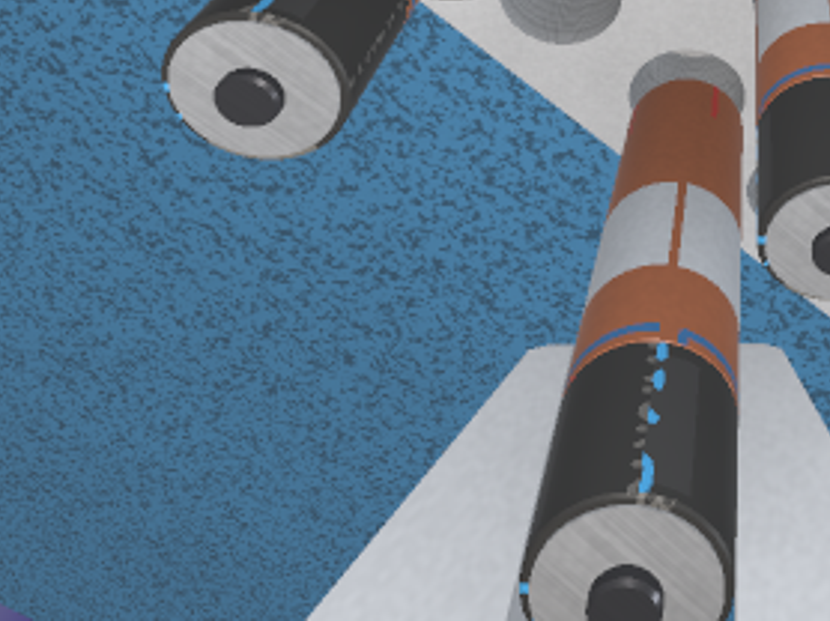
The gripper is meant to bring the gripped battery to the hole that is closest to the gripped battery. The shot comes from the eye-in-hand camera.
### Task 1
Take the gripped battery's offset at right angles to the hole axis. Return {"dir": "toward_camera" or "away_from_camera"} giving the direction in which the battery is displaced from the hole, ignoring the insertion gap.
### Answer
{"dir": "away_from_camera"}

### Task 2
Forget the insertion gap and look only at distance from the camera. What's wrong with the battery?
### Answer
Too far from the camera.

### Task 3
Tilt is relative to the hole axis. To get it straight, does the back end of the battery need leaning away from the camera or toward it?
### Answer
Away from the camera

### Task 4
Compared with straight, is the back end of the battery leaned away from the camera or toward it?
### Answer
Toward the camera

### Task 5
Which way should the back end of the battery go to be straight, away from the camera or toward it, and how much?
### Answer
Away from the camera, 11 degrees.
